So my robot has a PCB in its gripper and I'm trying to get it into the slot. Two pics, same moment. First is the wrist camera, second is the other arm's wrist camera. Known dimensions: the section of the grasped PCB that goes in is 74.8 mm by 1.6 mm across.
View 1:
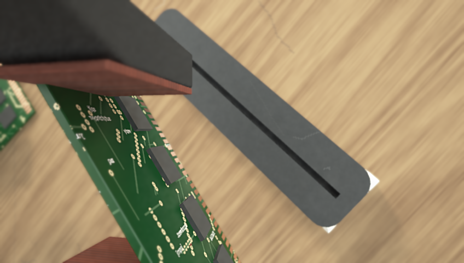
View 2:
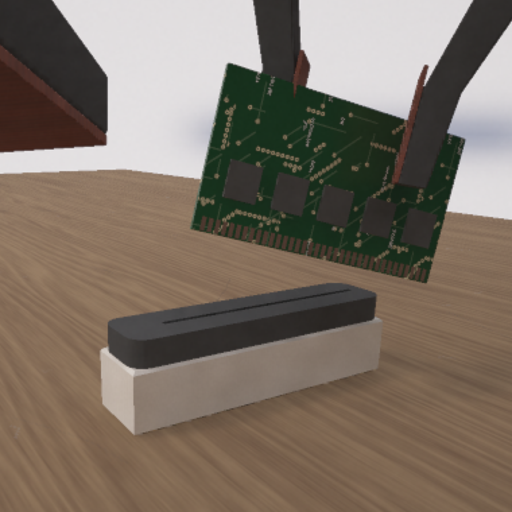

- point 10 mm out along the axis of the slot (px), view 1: [237, 106]
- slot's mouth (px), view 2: [265, 304]
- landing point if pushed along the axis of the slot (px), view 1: [202, 160]
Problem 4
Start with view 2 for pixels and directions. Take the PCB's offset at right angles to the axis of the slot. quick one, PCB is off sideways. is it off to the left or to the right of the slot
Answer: to the right
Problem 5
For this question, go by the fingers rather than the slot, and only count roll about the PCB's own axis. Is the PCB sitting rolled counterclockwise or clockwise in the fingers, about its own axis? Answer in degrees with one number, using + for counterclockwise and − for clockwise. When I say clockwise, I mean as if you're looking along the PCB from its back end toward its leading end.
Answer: 32
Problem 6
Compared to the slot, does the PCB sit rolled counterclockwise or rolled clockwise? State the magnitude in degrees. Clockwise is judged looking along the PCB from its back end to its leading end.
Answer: clockwise, 16°
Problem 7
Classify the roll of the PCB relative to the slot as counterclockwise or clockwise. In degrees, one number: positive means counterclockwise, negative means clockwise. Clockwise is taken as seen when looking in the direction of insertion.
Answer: -16
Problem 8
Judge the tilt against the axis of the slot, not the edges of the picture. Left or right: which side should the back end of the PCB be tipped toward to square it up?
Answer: Left
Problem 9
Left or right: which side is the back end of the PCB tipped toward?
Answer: Right
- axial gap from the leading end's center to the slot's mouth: 19.5 mm
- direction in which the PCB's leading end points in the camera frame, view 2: [-0.22, 0.97, 0.11]
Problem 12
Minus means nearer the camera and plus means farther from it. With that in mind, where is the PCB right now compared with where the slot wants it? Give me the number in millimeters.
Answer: -16.7 mm
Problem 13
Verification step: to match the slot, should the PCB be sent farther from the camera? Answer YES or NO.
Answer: YES
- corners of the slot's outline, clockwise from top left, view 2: [165, 321], [345, 289], [349, 290], [168, 323]
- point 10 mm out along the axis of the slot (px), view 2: [267, 274]
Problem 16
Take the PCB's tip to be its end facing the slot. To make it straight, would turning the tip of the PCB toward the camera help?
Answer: No
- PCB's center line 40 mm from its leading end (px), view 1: [107, 178]
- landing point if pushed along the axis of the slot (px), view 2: [310, 323]
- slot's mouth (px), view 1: [246, 113]
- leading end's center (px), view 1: [174, 156]
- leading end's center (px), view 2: [315, 258]
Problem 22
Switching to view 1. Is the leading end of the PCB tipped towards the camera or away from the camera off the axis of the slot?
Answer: away
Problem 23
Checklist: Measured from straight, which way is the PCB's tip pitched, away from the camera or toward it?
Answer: The tip is pitched 16° away from the camera.
